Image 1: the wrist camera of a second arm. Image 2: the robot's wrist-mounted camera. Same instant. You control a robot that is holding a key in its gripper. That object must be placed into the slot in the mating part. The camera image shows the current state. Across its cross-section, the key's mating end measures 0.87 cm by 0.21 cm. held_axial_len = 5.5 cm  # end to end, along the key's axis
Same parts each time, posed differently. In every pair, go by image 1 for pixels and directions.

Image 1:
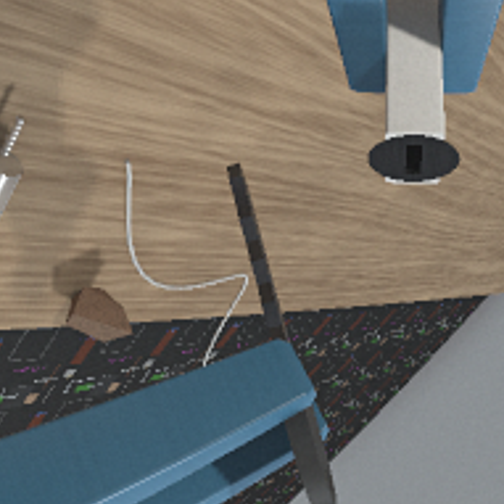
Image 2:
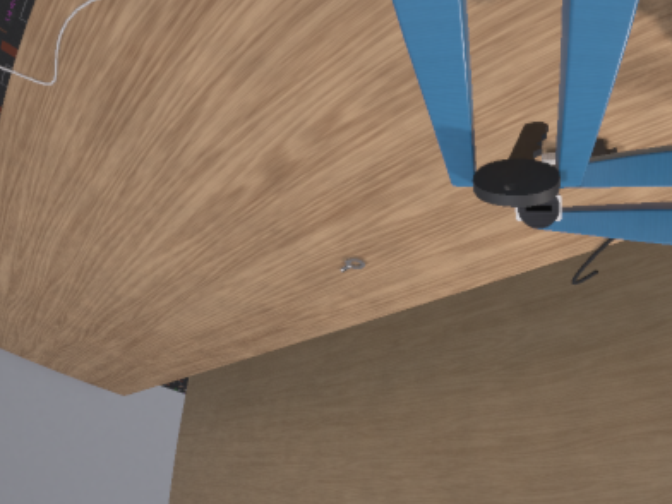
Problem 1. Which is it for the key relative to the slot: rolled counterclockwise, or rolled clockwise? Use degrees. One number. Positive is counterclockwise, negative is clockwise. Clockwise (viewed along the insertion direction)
0

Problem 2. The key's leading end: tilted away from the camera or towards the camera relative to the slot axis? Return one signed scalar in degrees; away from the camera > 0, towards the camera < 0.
-10

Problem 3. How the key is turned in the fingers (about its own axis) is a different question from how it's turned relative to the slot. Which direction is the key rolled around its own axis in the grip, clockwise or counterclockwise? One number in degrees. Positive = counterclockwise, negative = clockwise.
2

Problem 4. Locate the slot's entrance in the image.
[413, 159]

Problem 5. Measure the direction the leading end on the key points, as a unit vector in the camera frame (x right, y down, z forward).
[-0.26, -0.93, 0.26]

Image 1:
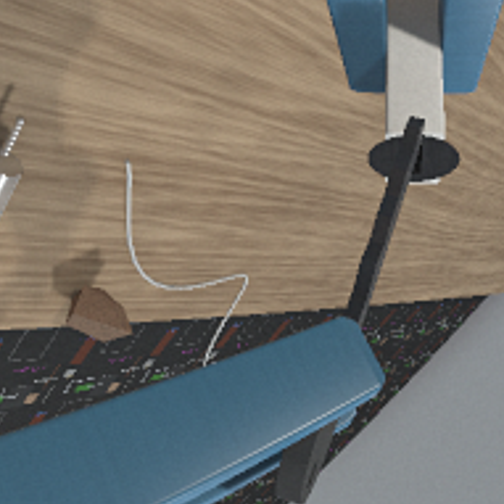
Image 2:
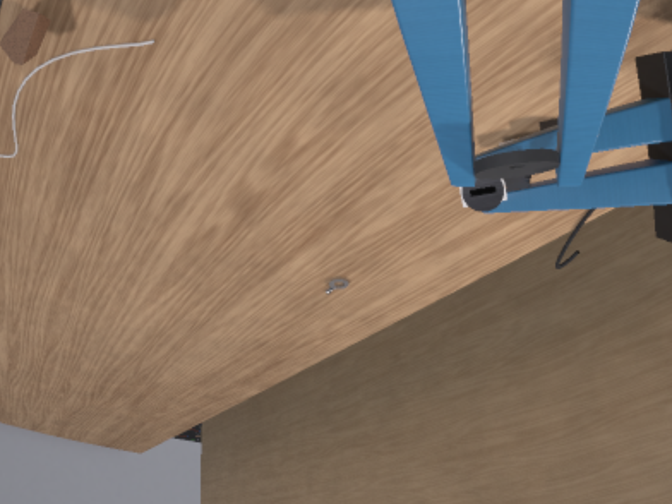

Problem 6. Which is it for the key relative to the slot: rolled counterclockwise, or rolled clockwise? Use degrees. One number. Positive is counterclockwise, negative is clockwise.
-2

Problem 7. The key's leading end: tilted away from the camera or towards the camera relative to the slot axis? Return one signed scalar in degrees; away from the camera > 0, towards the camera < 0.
-3

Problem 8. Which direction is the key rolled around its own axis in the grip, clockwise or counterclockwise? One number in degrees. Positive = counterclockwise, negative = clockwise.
7

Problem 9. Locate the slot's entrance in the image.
[413, 159]

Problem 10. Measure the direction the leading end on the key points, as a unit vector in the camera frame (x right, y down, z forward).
[0.33, -0.89, 0.32]
